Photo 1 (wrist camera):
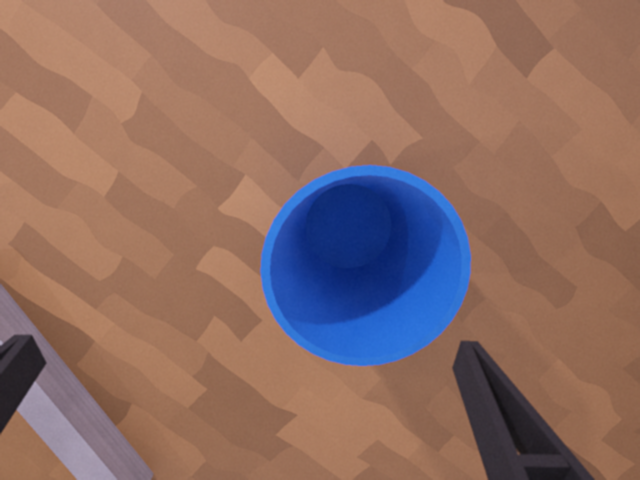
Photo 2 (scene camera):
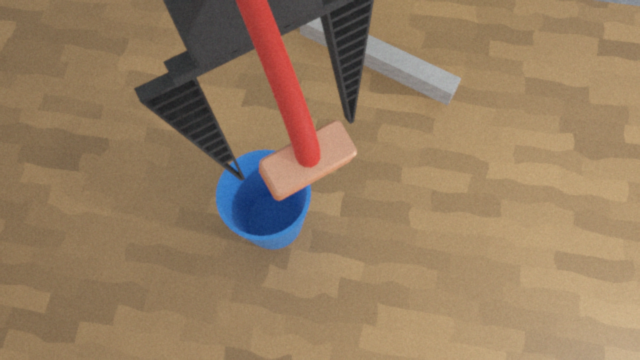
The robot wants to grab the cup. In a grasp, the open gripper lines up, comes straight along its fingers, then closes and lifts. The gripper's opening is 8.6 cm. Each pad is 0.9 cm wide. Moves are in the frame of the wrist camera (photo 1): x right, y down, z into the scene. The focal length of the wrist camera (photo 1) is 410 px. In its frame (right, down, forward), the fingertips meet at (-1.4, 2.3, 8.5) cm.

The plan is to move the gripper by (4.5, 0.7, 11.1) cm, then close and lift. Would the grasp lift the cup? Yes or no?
No
